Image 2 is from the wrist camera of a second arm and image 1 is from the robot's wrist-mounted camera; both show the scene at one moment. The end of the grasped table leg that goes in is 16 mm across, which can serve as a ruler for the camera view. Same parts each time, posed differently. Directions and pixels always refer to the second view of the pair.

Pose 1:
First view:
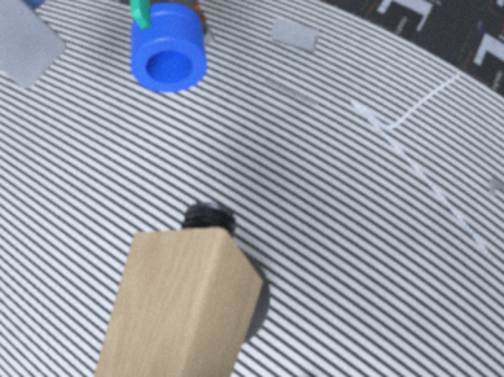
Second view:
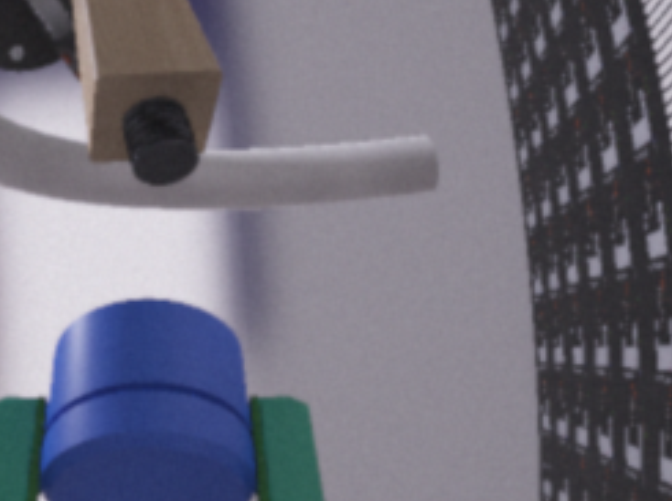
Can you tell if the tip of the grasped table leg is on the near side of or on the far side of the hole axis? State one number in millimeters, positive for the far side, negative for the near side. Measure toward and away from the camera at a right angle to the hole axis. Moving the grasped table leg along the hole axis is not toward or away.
10

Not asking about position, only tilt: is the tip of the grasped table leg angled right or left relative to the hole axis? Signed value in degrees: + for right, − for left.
10

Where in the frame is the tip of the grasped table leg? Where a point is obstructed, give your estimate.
[166, 165]

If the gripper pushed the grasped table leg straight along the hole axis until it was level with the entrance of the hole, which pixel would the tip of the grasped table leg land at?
[173, 400]

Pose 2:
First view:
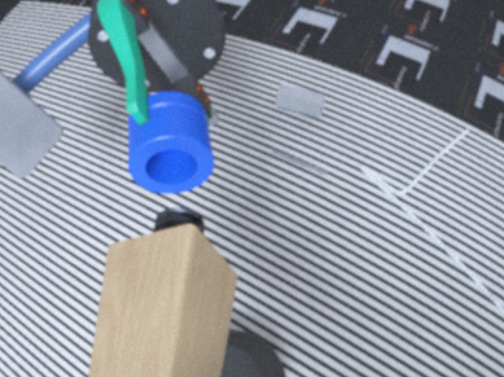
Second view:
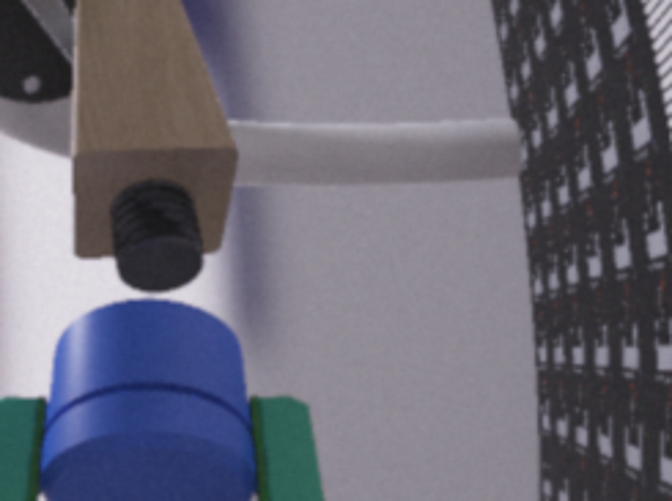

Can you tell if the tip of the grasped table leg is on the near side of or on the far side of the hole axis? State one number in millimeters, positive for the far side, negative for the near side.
1

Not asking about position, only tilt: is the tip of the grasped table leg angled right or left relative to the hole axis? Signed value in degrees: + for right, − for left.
6

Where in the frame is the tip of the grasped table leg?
[161, 269]

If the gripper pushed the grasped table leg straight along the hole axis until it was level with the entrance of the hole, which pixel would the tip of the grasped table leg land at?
[162, 364]
